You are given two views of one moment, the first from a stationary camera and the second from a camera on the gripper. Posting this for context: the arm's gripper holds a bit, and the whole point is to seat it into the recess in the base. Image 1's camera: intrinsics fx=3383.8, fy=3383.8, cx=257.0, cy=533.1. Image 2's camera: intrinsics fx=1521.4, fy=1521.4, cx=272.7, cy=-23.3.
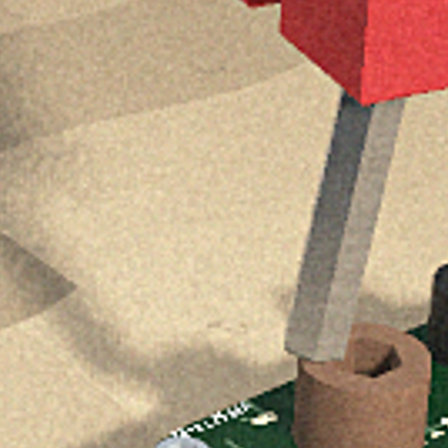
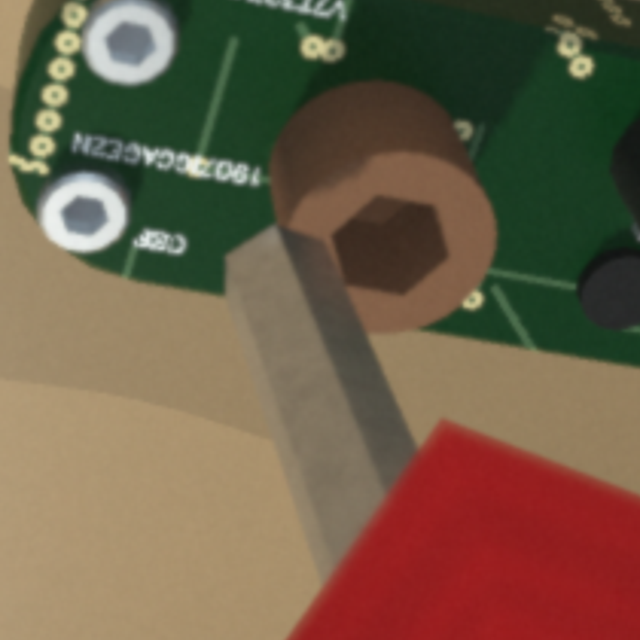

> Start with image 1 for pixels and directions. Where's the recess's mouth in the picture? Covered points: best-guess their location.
[365, 357]
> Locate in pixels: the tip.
[312, 349]
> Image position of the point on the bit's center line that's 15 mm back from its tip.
[348, 196]
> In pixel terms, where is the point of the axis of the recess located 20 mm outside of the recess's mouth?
[382, 161]
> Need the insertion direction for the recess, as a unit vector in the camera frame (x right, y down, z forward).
[-0.06, 0.82, 0.57]
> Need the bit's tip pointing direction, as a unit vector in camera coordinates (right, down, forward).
[-0.20, 0.85, 0.49]
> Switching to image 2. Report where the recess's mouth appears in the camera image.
[390, 246]
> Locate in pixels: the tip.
[273, 267]
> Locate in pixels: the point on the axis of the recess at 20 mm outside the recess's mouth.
[468, 499]
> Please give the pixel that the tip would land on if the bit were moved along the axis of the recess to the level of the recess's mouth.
[266, 229]
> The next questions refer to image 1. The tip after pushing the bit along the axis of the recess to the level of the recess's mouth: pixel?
[309, 384]
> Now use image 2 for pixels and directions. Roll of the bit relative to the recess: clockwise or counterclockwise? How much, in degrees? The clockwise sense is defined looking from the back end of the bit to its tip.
13 degrees clockwise
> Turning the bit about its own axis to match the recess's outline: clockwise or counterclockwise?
Counterclockwise
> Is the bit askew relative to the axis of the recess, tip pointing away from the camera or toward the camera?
Toward
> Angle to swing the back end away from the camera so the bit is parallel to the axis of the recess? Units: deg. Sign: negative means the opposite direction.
-6
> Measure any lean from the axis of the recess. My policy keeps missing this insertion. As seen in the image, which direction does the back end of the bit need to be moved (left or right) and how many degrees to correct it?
Left, 7 degrees
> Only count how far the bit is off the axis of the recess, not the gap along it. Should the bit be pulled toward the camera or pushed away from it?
pushed
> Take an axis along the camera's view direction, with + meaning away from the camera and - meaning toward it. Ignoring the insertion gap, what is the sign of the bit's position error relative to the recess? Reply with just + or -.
-
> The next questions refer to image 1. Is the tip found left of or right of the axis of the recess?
Left
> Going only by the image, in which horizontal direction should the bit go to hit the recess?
Rightward
